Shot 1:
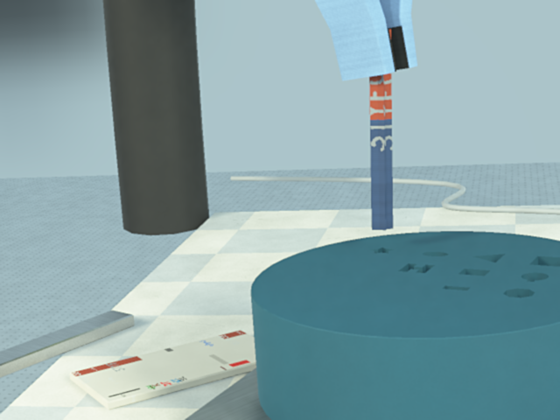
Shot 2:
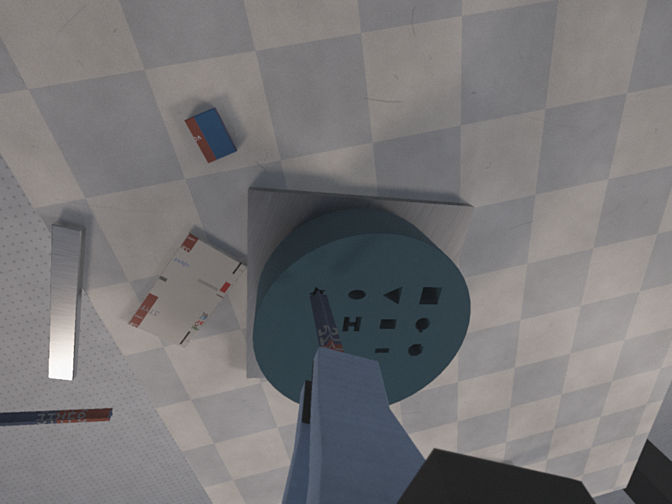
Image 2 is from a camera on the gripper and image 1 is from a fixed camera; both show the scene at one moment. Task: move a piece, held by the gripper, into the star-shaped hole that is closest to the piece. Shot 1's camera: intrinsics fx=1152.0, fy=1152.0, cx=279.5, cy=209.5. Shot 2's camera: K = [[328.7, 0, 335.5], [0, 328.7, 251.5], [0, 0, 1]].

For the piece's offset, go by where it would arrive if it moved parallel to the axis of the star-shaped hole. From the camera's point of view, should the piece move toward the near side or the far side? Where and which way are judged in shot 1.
Toward the near side.
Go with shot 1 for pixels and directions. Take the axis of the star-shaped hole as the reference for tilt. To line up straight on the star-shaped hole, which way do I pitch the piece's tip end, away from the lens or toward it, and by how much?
Away from the lens, 5°
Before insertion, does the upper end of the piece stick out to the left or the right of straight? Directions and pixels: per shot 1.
right
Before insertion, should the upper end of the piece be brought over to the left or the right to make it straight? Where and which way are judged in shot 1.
left
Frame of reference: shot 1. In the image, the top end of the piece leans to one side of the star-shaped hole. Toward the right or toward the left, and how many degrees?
Toward the right, 2°
